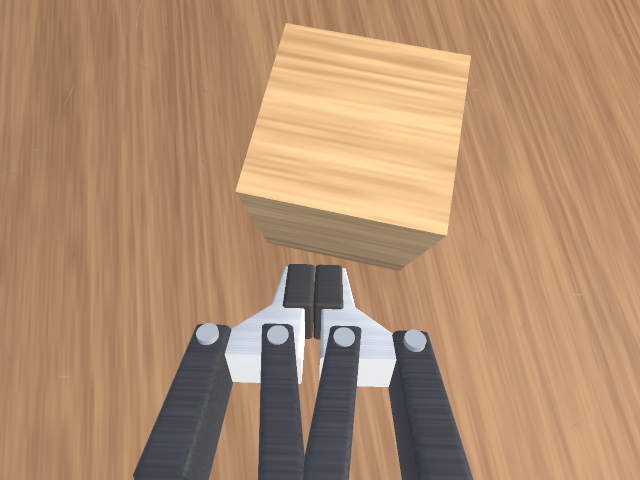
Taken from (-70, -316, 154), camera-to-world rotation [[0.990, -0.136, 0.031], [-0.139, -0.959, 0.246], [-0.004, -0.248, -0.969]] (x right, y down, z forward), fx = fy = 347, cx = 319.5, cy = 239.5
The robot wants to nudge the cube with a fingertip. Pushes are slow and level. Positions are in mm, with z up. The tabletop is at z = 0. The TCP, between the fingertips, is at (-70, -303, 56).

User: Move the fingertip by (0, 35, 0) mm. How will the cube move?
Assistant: It slides, and turns clockwise by about 10° (seen from above).
